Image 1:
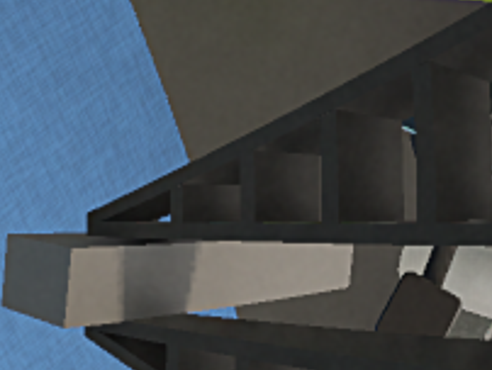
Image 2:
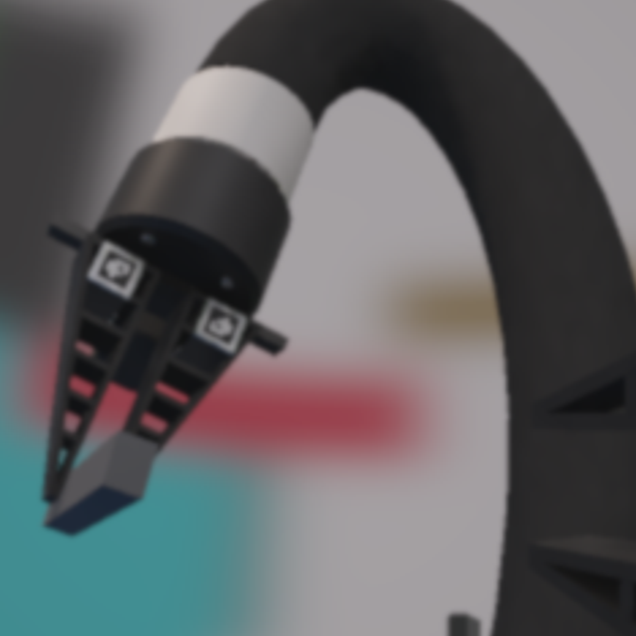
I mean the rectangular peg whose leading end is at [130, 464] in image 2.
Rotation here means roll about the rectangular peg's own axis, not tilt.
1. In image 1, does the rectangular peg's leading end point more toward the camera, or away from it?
Away
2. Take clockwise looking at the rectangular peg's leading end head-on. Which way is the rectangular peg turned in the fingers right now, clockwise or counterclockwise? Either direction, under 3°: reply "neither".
Counterclockwise
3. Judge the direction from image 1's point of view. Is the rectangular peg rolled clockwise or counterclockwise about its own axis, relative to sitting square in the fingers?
Clockwise
